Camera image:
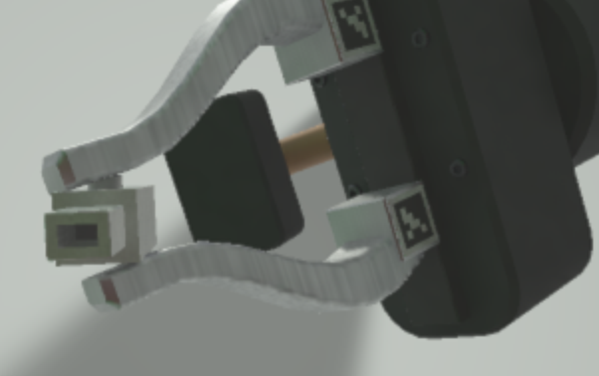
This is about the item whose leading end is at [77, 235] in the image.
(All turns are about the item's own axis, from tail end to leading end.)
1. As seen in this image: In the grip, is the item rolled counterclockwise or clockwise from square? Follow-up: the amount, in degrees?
Clockwise, 16 degrees

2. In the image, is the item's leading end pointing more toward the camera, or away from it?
Toward

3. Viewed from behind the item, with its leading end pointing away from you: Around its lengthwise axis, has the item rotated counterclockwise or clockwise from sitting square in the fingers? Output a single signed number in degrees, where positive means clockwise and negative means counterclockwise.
-16

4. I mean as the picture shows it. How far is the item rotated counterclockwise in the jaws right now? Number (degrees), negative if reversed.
-16

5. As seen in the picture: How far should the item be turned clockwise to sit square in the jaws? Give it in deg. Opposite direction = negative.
-16
